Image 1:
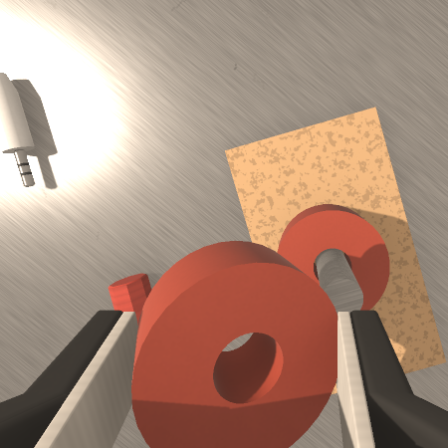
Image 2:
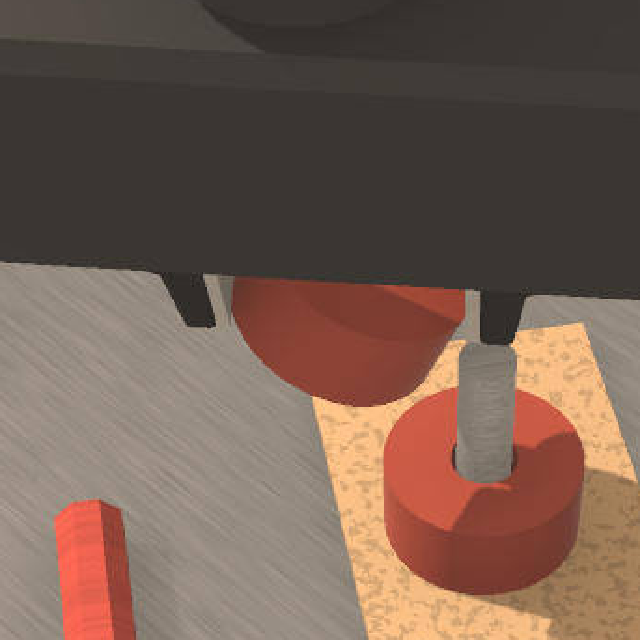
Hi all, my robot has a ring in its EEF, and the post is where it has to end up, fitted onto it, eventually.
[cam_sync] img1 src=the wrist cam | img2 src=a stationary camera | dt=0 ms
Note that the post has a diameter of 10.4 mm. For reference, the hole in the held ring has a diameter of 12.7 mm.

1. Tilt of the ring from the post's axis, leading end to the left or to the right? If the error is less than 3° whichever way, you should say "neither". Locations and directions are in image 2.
left

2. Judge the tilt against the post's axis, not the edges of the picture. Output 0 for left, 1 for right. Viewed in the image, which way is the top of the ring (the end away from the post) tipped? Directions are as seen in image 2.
1

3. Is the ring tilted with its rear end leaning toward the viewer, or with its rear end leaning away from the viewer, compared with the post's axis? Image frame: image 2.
toward

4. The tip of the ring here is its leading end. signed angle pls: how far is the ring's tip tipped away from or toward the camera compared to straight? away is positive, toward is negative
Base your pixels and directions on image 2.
+3.0°
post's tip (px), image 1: (342, 298)
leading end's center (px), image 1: (229, 323)
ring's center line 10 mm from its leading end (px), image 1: (239, 345)
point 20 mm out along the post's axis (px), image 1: (356, 338)
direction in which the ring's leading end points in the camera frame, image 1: [-0.38, -0.05, 0.92]
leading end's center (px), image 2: (333, 319)
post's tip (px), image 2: (487, 358)
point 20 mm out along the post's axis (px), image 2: (490, 275)
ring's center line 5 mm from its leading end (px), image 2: (344, 300)
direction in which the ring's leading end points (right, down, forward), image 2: [-0.39, 0.51, 0.77]
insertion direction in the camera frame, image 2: [-0.01, 0.59, 0.81]
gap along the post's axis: 0.0093 m
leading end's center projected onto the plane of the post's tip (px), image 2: (335, 357)
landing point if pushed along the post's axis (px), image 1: (236, 306)

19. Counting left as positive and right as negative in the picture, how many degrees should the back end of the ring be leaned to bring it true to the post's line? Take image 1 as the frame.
22.6°
